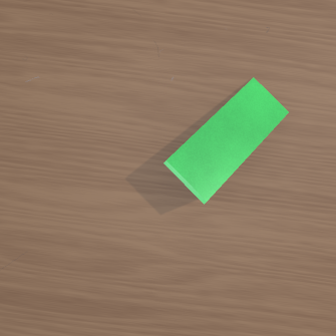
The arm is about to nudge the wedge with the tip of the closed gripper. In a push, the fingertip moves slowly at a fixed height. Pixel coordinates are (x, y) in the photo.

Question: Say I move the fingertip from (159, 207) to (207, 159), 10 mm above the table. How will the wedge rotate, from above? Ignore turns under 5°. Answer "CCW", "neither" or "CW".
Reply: neither
